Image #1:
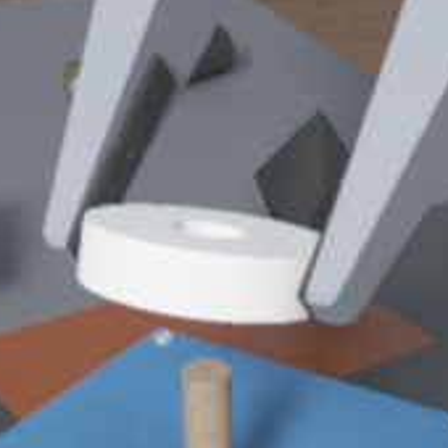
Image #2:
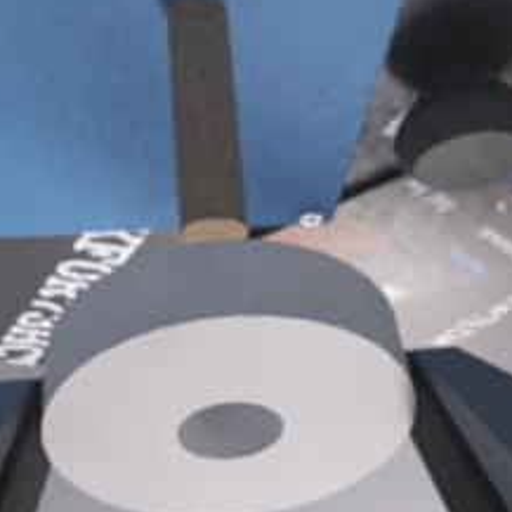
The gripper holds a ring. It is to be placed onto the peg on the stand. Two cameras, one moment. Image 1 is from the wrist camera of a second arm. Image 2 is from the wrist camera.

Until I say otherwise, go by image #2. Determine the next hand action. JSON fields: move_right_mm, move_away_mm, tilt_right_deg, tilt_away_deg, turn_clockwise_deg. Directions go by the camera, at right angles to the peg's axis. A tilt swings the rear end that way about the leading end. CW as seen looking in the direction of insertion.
{"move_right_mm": 0.0, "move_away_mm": -0.8, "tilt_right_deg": -1, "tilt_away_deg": 16, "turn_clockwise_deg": 0}
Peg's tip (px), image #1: [206, 370]
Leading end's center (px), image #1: [201, 290]
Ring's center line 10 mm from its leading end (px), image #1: [208, 233]
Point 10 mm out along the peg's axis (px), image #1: [204, 320]
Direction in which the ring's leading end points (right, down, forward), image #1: [-0.11, 0.97, 0.24]
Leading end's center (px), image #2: [222, 356]
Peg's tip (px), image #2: [214, 234]
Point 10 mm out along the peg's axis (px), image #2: [219, 306]
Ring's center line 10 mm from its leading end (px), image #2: [229, 426]
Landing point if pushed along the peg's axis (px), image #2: [213, 237]
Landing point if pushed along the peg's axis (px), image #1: [203, 372]
